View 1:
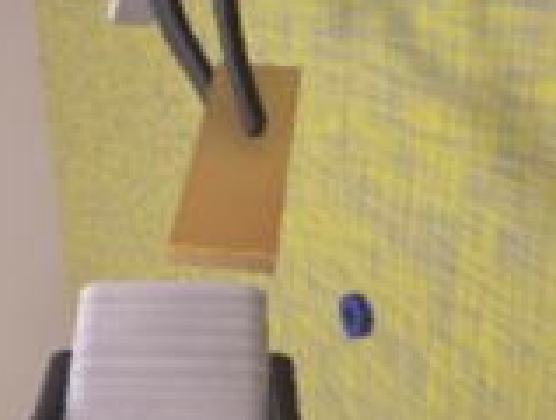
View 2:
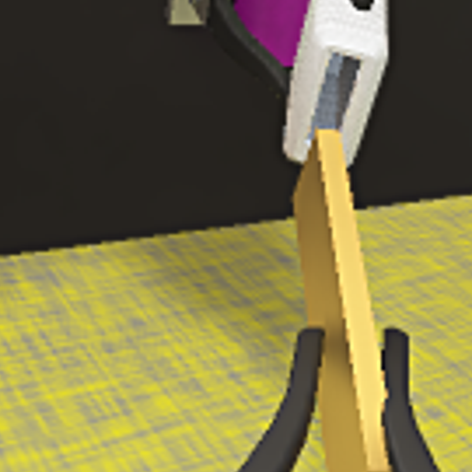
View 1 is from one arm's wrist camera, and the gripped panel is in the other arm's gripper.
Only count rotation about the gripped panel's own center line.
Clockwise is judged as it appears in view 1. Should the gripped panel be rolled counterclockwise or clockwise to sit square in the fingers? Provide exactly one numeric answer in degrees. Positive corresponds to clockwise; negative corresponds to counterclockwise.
18
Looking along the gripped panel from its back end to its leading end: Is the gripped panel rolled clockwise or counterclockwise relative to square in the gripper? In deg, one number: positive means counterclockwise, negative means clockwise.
-18
